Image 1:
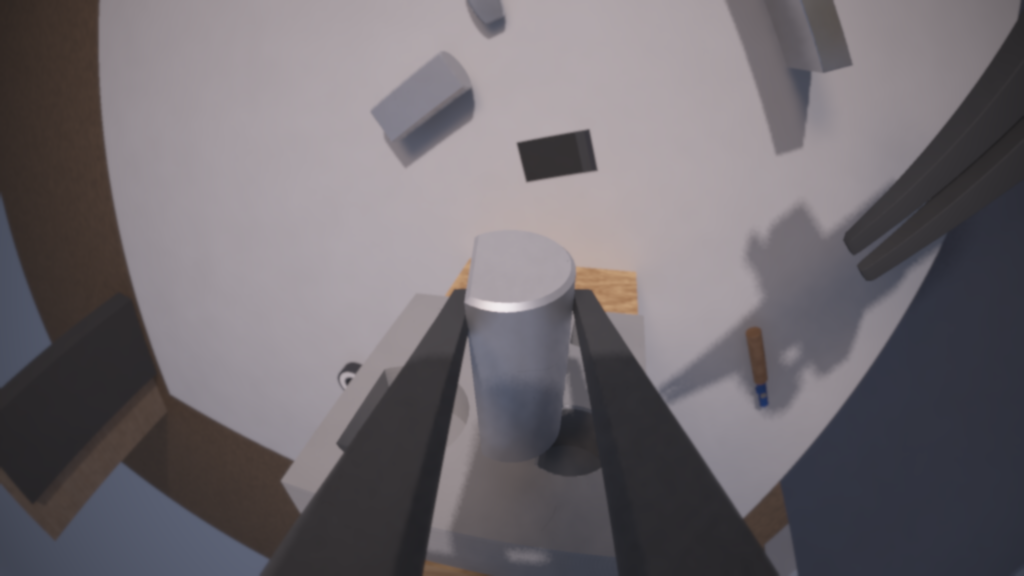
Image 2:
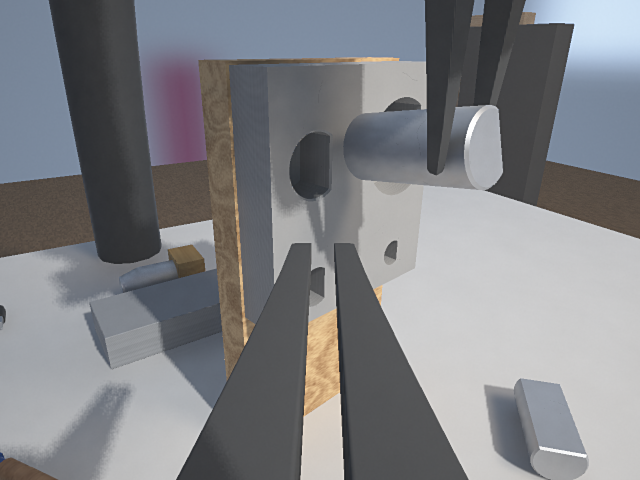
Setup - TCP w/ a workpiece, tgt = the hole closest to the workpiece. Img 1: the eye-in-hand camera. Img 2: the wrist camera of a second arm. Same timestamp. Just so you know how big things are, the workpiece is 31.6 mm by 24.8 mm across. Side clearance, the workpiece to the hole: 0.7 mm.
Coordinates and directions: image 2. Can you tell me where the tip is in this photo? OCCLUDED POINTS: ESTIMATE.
(365,147)

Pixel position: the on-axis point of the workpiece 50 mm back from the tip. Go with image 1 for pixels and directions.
(509,309)

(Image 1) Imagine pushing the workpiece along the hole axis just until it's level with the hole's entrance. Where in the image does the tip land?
(512,449)

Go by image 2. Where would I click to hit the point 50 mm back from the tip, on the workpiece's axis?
(456,148)

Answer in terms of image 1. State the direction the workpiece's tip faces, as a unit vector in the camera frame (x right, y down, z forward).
[0.01, 0.78, 0.62]

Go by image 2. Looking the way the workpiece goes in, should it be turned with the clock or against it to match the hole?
With it

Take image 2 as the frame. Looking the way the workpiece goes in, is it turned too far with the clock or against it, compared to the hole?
Against it

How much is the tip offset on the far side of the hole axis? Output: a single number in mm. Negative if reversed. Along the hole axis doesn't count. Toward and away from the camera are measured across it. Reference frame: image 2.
15.7

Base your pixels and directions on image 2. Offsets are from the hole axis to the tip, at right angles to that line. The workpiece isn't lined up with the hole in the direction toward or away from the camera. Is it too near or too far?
Too far

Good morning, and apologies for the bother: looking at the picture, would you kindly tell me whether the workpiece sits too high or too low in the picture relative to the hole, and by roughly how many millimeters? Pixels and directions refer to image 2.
Too high, by 14.0 mm

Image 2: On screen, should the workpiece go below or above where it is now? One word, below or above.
below

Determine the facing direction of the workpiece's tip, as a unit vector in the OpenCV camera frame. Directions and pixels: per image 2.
[-0.64, -0.17, 0.75]

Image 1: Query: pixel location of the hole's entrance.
(570,438)

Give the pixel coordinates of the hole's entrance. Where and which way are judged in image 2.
(316,166)

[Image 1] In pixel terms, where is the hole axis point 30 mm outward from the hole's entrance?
(576,376)

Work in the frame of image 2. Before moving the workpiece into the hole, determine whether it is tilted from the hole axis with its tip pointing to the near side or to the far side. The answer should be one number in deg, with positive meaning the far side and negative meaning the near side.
5

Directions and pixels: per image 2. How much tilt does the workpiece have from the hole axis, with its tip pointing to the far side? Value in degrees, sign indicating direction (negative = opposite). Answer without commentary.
5

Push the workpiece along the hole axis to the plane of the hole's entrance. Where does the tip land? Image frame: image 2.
(344,143)

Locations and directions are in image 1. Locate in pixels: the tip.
(512,423)

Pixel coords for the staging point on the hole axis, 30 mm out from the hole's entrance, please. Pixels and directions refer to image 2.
(363,178)
